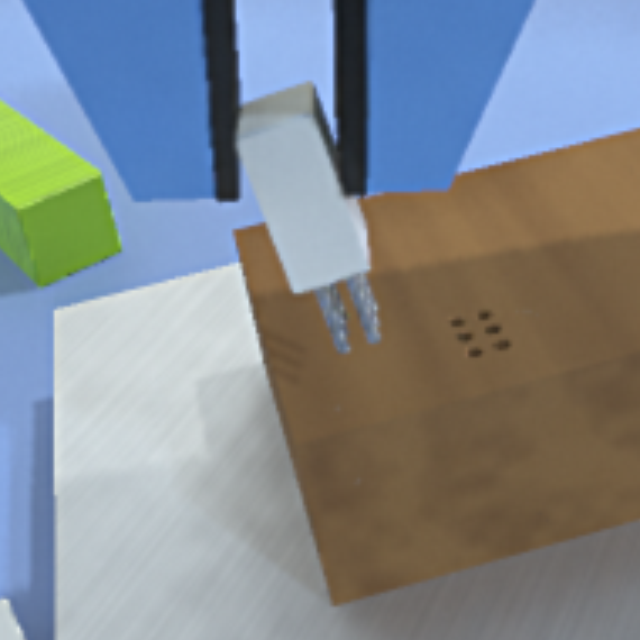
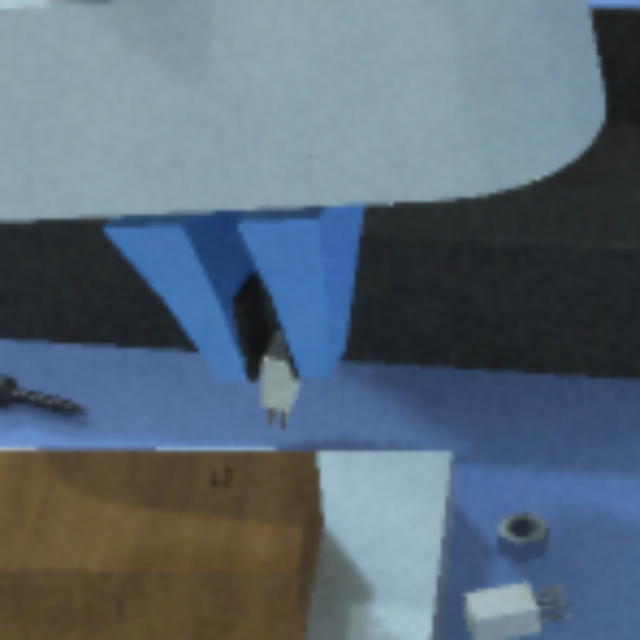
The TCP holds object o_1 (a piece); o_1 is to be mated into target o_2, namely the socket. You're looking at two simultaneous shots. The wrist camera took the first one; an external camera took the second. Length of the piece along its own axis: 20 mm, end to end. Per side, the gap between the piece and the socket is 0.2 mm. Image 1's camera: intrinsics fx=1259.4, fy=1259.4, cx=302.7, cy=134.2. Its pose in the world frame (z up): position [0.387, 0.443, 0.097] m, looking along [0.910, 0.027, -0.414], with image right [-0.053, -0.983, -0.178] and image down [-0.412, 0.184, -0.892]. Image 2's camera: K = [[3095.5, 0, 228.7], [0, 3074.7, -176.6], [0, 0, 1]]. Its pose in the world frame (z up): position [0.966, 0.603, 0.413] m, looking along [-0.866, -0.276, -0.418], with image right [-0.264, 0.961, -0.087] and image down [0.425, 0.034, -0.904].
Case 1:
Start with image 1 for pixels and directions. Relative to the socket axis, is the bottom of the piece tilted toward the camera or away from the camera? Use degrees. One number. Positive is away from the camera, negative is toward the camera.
-6

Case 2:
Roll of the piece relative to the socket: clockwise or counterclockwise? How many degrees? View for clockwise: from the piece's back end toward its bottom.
10° clockwise

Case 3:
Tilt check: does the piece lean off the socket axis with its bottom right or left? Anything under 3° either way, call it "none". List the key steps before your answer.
Bottom at (358, 330)
10 mm back along its center line: (317, 221)
If it were straight, that would be at (337, 222)
The difference has a component of 20.7 px left
At about 12.89 px/mm, that's 20.7 / 12.89 = 1.6 mm
Its back end leans asin(1.6 / 10) = 9° that way, so its bottom points right
Answer: Right

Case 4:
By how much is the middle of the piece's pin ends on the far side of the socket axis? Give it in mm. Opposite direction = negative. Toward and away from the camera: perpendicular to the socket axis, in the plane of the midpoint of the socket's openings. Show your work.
Image 1: bottom at (358, 330), socket at (478, 332)
Image 2: bottom at (279, 418), socket at (221, 476)
Let g be the gap along the axis, d the offset away from image 1's camera, and s the offset to the right in image 1
s ≈ -10.0 mm
In image 1 it looks 1.3 mm out along the axis: 0.82 g + 0.57 d + 0.03 s = 1.3
In image 2 it looks 10.1 mm out along the axis: 0.8 g - 0.55 d + 0.22 s = 10.1
Solving: g = 8.7 mm, d = -9.7 mm
Answer: -9.7

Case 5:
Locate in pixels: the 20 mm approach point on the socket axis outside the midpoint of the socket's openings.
(449, 132)

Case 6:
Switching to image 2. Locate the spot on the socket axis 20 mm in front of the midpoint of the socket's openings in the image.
(213, 394)

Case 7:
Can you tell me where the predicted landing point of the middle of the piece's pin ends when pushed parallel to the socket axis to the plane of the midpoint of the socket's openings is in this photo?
(282, 453)

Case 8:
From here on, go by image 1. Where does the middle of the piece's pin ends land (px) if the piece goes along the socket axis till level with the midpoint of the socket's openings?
(375, 416)

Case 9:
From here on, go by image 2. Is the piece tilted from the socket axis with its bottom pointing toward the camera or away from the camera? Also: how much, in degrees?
9° away
